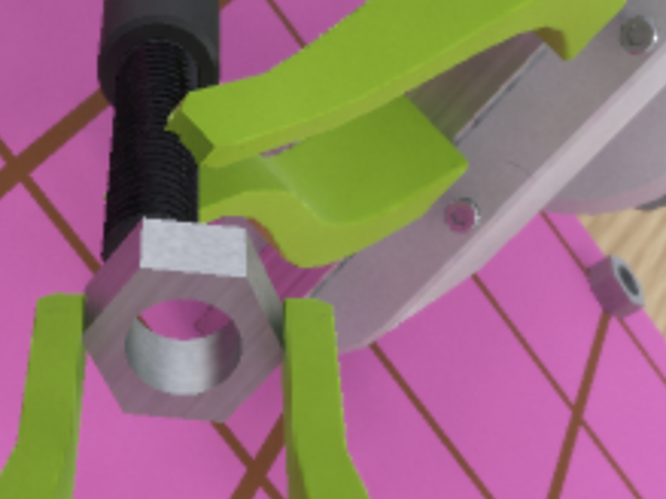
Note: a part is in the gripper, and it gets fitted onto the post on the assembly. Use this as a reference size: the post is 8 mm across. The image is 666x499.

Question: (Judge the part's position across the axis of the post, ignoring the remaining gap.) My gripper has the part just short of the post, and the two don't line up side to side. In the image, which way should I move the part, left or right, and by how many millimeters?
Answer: Left, 3 mm
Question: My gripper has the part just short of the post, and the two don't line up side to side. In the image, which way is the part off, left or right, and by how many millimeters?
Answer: Right, 3 mm
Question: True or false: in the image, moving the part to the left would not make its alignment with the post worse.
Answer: True
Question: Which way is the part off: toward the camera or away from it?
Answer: Toward the camera, 3 mm.
